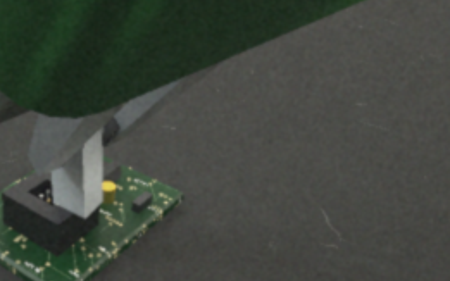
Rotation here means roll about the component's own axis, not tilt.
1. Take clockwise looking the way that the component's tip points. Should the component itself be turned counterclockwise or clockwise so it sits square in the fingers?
Clockwise
